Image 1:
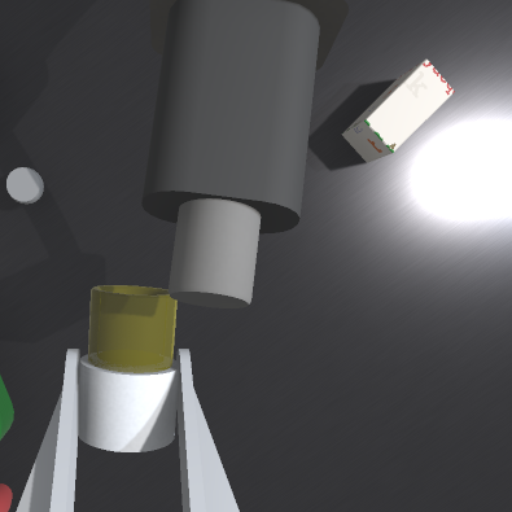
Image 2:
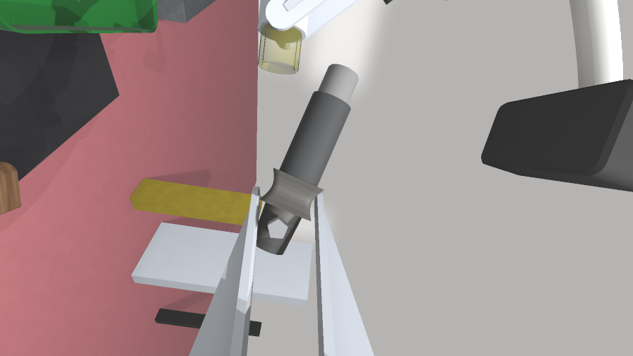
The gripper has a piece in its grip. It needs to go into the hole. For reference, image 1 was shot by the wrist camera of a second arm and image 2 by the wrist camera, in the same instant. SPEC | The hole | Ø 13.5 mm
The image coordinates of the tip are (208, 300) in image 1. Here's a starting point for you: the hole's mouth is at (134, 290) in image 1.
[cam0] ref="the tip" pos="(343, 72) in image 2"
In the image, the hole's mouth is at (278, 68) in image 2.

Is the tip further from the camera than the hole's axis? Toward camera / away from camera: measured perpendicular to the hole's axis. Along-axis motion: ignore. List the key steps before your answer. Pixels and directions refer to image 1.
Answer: Image 1: tip at (208, 300), hole at (134, 290)
Image 2: tip at (343, 72), hole at (278, 68)
Let g be the gap along the axis, d the offset away from image 1's camera, and s the offset to the right in image 1
s ≈ 12.8 mm
In image 1 it looks -0.8 mm out along the axis: 0.99 g + 0.11 d - 0.01 s = -0.8
In image 2 it looks 24.9 mm across the axis (right is positive): -1.0 d - 0.08 s = 24.9
Solving: g = 2.2 mm, d = -25.9 mm
Final answer: no
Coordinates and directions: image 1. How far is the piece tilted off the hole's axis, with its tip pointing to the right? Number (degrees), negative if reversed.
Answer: -3
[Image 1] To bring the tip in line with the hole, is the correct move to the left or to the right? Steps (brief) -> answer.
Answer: Tip at (208, 300), hole at (134, 290)
Gap along the axis ≈ 2.2 mm
Pushed straight in, it lands at (207, 314)
Its miss has a component of 73.4 px to the right
Scale that way ≈ 5.73 px/mm
Offset = 73.4 / 5.73 = 12.8 mm
Final answer: left
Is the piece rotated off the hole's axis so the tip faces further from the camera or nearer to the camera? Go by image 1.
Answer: nearer
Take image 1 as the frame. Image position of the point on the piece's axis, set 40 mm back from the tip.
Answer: (239, 55)
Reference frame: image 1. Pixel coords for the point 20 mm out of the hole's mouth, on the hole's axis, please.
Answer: (140, 186)
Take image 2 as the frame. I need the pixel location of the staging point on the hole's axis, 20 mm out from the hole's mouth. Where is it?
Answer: (272, 116)
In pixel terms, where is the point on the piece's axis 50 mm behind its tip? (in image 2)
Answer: (291, 192)
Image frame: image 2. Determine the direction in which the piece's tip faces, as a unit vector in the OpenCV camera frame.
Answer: [0.40, -0.92, 0.04]
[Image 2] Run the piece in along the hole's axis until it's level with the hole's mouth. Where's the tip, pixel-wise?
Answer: (344, 67)
